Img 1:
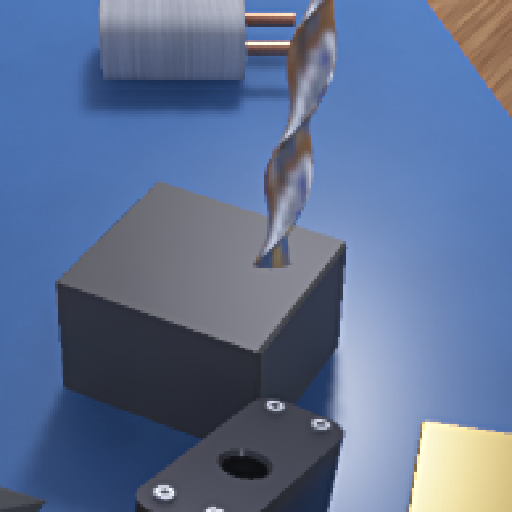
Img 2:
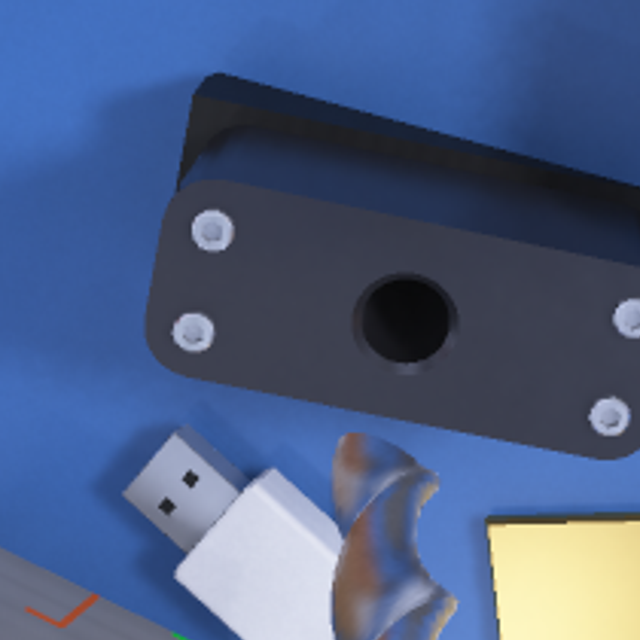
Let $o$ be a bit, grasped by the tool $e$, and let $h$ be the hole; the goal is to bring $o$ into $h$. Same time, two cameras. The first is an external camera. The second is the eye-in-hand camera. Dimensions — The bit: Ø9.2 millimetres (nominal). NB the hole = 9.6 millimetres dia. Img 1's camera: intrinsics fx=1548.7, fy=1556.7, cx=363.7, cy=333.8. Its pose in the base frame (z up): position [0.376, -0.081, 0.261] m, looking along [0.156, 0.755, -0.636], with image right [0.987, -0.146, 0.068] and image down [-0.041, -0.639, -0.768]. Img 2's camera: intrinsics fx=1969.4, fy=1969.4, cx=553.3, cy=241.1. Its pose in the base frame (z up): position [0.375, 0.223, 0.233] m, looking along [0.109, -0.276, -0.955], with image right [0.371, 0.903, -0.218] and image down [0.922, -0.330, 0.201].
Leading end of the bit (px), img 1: [272, 264]
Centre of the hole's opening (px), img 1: [245, 464]
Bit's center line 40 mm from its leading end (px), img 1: [310, 62]
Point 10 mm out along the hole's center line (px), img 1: [252, 422]
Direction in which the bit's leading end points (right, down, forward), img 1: [-0.20, 0.91, 0.36]
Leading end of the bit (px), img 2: [384, 465]
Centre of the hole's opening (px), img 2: [405, 324]
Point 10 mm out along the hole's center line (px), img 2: [401, 353]
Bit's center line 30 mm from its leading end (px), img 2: [395, 621]
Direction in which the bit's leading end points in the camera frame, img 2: [-0.11, -0.26, 0.96]
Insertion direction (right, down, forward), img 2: [-0.03, -0.26, 0.96]
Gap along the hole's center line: 45 mm
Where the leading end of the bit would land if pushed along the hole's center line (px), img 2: [404, 309]
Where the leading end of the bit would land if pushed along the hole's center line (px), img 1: [237, 462]
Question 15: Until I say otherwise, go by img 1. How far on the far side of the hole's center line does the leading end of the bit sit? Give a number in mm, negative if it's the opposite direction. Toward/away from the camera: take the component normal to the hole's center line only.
0
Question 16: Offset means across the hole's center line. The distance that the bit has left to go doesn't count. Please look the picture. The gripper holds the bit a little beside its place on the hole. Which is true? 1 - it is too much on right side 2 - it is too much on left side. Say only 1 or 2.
2
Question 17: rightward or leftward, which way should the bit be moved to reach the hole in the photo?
rightward
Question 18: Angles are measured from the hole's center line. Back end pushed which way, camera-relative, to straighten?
Toward the camera.
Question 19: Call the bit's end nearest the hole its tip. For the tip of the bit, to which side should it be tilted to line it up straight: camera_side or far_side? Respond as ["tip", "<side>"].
["tip", "far_side"]
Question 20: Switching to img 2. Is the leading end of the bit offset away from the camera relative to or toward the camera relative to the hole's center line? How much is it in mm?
Toward, 2 mm
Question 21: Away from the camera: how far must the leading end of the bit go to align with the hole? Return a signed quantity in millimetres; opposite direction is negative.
2
